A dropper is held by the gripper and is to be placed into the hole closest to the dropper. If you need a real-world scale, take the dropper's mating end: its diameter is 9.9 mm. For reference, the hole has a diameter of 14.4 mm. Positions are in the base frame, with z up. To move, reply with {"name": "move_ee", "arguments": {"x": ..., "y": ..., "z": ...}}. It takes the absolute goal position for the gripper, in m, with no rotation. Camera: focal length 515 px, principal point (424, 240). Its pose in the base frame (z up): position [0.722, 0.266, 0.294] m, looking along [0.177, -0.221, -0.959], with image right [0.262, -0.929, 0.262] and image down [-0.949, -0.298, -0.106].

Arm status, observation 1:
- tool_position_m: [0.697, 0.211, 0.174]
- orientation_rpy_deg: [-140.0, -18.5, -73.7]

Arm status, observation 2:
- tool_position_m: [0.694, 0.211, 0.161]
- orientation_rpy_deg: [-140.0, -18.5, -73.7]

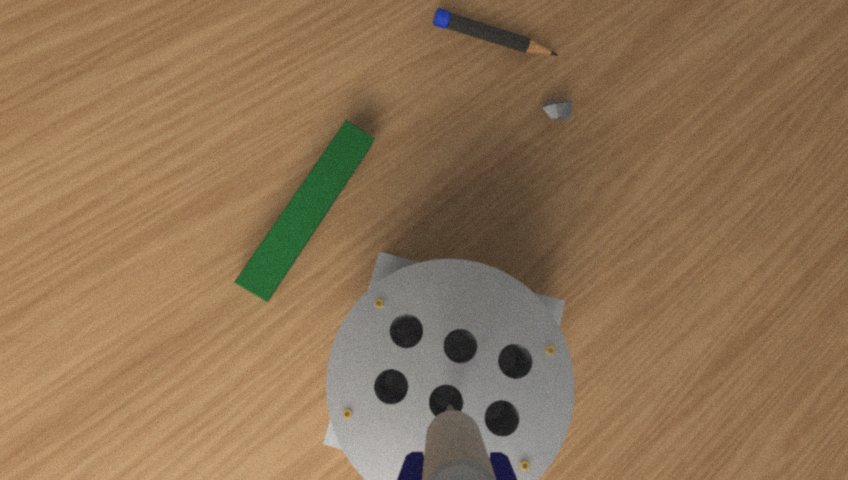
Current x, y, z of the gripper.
[0.694, 0.211, 0.161]
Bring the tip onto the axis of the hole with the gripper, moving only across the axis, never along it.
{"name": "move_ee", "arguments": {"x": 0.695, "y": 0.213, "z": 0.161}}
